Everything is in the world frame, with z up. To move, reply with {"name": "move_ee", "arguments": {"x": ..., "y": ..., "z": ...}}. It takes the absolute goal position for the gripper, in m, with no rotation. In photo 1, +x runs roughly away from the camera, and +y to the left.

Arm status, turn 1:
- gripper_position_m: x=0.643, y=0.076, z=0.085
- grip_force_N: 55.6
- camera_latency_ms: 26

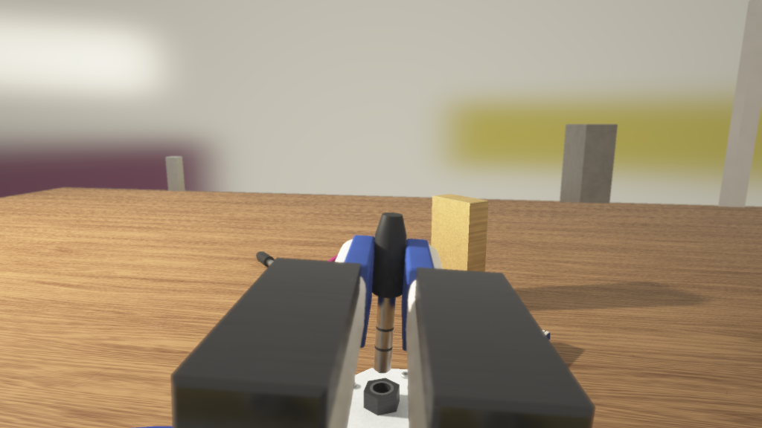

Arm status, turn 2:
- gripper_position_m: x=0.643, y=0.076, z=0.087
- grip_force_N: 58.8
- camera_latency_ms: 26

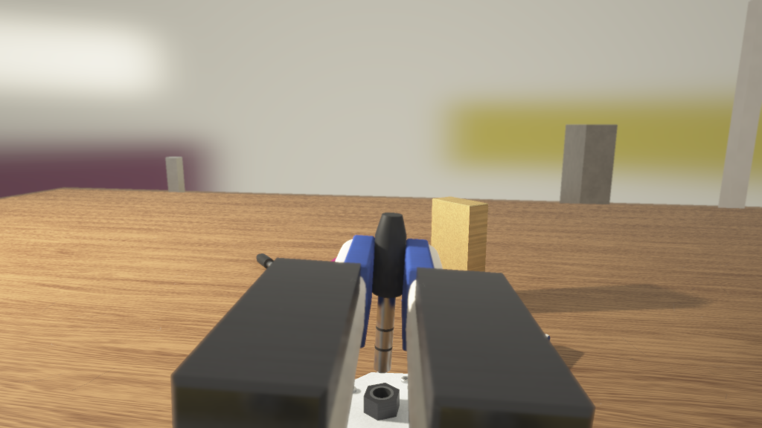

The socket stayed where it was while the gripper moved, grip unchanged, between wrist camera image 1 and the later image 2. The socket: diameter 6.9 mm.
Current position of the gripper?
x=0.643, y=0.076, z=0.087
